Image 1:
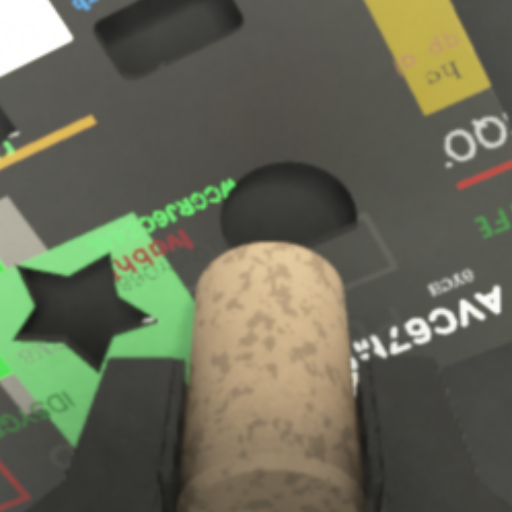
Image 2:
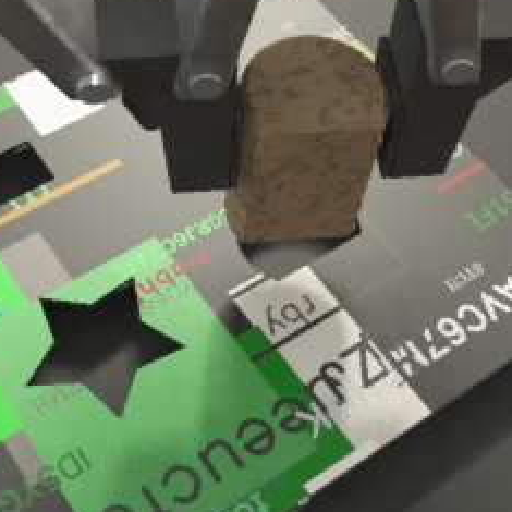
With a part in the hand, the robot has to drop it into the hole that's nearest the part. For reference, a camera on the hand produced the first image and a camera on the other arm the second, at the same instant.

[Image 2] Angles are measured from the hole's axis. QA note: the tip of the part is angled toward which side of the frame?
Left
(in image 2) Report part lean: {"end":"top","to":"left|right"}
{"end":"top","to":"right"}
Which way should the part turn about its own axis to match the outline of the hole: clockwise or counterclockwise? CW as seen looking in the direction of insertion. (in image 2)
Counterclockwise
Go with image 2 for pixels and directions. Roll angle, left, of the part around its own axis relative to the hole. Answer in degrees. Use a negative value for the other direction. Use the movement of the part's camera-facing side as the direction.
27.8
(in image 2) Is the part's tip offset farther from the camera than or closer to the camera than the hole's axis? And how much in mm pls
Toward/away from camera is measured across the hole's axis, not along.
Closer, 5 mm
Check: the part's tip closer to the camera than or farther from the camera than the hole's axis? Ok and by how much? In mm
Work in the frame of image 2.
Closer, 5 mm
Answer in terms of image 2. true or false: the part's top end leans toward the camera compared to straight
true
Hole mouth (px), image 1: (288, 221)
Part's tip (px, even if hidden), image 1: (269, 292)
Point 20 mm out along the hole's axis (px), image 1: (289, 304)
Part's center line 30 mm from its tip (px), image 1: (271, 479)
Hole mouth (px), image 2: (298, 231)
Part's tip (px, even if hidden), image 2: (290, 209)
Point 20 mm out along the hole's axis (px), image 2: (307, 163)
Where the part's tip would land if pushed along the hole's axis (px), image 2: (285, 251)
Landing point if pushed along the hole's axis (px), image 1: (270, 240)
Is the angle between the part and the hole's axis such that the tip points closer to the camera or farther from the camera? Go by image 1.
Closer
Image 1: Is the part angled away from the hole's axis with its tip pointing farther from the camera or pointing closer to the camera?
Closer
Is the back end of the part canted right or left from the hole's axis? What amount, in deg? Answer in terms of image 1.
Right, 1.2°
